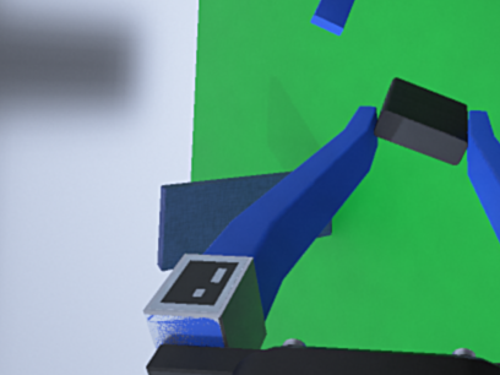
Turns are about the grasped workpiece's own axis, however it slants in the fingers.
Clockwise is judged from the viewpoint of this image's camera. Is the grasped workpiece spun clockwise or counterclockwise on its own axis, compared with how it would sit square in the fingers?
Clockwise

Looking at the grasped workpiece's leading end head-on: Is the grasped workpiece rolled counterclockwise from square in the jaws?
Yes

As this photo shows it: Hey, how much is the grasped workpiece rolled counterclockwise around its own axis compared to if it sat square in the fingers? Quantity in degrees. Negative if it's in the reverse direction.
-21

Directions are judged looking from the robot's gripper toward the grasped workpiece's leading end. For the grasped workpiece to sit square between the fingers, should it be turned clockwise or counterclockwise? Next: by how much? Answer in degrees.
Counterclockwise, 21 degrees
